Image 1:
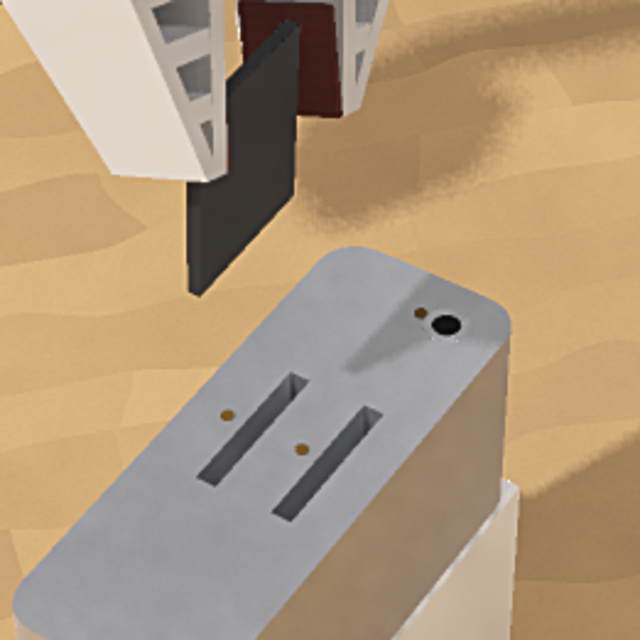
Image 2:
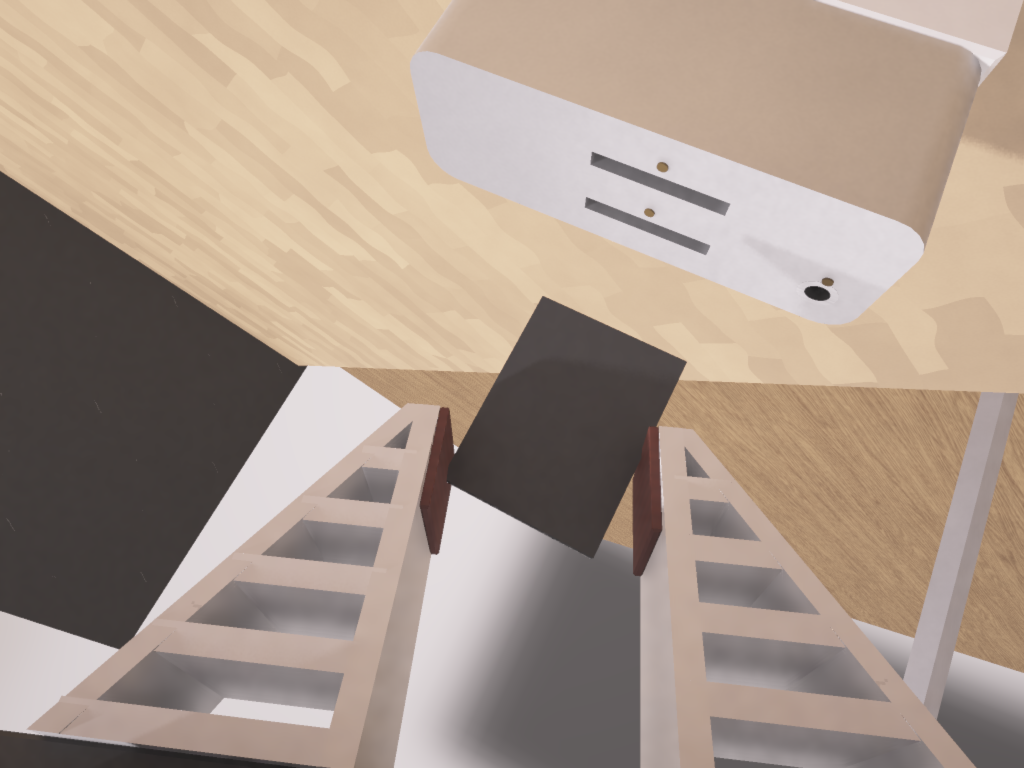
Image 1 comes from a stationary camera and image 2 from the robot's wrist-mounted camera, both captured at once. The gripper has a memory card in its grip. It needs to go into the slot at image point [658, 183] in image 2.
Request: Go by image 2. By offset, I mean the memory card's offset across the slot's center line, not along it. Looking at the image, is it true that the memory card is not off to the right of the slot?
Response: No

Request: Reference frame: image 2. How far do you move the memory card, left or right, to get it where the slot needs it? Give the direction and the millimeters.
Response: 4 mm left

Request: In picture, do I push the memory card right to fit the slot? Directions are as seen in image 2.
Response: No

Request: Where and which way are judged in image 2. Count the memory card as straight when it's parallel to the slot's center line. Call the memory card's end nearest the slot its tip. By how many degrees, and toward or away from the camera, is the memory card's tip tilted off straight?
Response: 4 degrees, toward the camera.

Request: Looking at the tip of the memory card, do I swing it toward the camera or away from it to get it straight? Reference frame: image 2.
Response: Away

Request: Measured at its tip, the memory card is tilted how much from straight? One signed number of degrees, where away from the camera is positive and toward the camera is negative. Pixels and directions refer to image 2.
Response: -4°

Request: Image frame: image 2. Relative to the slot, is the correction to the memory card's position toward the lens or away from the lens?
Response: Away from the lens
